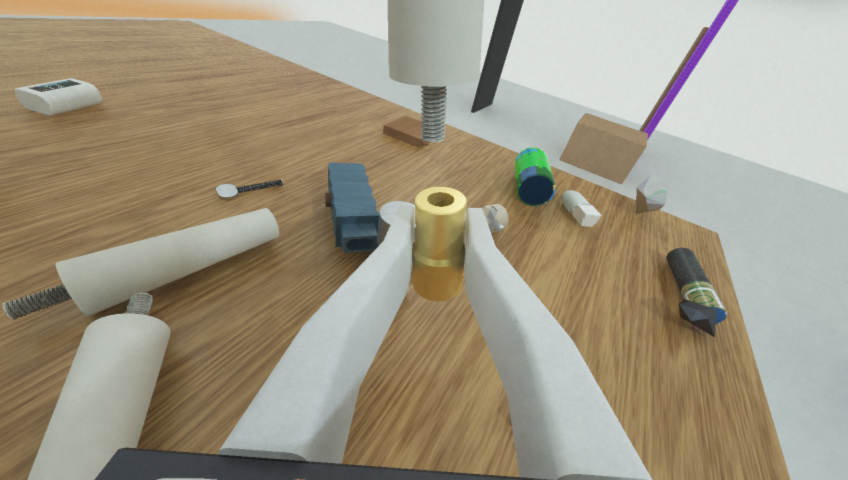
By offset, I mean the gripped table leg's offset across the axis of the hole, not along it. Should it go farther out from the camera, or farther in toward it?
Farther in toward the camera, 9.8 mm.

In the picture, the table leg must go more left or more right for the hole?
More right
